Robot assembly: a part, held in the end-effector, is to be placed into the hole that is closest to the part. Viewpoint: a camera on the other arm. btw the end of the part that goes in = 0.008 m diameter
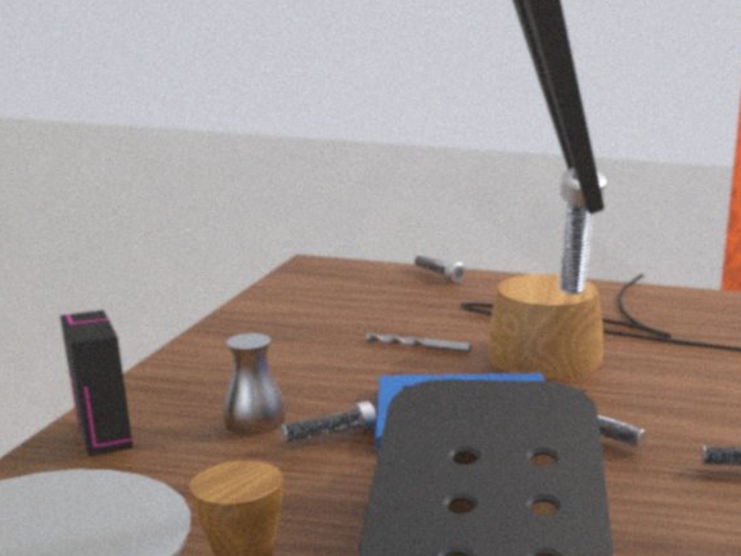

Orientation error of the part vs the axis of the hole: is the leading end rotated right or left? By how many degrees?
Left, 2°
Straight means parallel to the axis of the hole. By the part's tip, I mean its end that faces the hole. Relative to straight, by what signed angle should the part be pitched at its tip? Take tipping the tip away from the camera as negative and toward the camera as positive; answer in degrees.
+8°
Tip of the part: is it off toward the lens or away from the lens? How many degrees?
Away from the lens, 8°
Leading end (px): [571, 288]
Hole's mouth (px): [542, 456]
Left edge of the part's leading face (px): [559, 287]
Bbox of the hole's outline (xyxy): [530, 449, 554, 463]
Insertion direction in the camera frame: [-0.04, 0.85, 0.52]
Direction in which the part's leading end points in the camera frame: [-0.07, 0.77, 0.64]
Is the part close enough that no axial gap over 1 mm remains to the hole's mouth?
No
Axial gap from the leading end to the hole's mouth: 63.2 mm
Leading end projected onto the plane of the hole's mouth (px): [562, 458]
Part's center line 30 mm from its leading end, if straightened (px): [576, 194]
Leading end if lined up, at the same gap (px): [549, 286]
